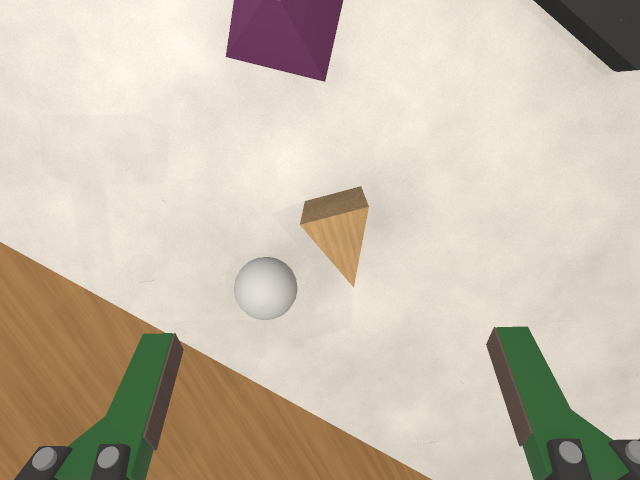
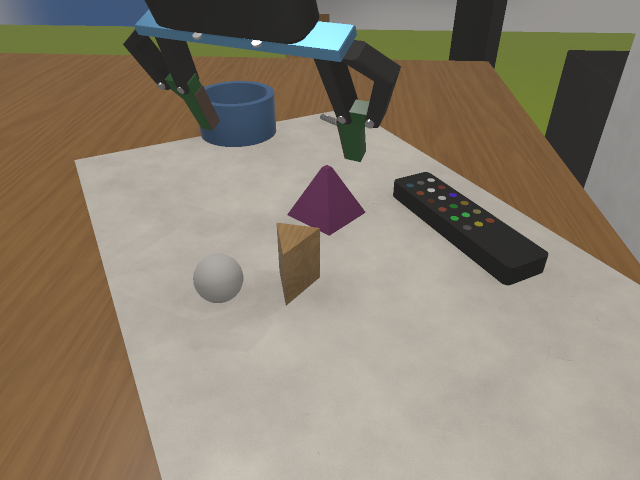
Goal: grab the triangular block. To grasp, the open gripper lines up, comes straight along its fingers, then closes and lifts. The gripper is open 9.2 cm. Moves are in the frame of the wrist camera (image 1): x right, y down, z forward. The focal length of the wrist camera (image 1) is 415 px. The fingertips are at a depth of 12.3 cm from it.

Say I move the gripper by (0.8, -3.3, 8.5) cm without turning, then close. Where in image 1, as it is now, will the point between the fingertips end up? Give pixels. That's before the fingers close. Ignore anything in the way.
(344, 233)

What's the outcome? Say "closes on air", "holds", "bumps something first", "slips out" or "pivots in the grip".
holds

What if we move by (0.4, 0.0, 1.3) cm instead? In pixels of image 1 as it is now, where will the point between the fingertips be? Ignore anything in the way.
(342, 329)

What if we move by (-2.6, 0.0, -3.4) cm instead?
(216, 376)

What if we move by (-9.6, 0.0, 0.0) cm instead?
(11, 338)

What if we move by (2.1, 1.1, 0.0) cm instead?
(402, 376)
